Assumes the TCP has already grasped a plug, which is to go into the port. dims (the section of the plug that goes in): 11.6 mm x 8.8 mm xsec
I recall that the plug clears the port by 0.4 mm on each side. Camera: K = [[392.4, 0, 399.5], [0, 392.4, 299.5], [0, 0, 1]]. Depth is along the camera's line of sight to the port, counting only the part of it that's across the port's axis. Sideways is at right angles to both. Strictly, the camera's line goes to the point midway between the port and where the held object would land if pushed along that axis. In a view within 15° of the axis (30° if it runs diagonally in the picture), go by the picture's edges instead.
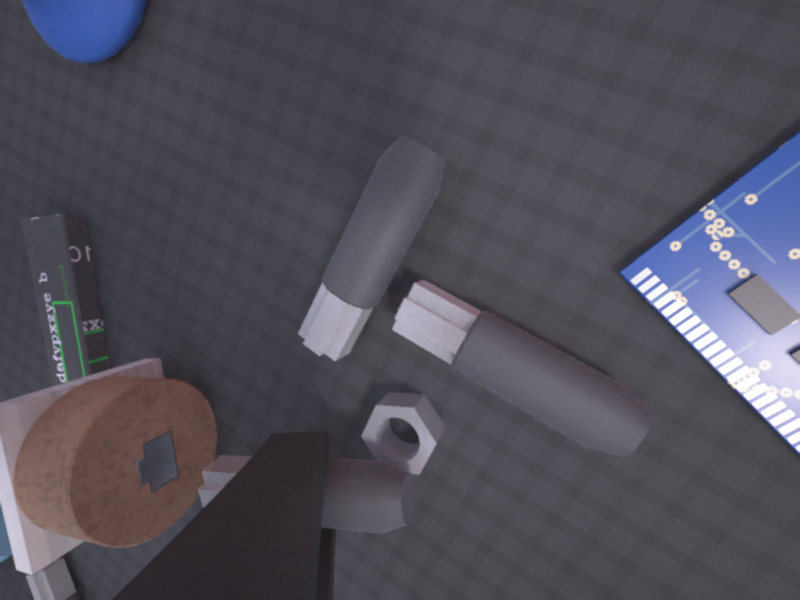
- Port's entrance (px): (161, 460)
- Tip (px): (216, 483)
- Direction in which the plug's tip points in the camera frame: [-0.95, 0.08, 0.30]
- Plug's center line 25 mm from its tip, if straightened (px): (299, 496)
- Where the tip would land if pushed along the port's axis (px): (168, 475)

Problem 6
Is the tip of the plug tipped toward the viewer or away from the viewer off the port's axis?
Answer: Toward

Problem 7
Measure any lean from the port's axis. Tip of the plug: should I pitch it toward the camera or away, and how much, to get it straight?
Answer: Away, 2°

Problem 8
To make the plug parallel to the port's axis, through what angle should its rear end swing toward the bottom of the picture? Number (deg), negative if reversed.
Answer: +3

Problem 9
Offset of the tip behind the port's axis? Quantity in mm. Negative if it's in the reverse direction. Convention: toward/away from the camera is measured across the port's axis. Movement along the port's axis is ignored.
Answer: +4.0

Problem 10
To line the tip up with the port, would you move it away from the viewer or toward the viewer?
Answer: Toward
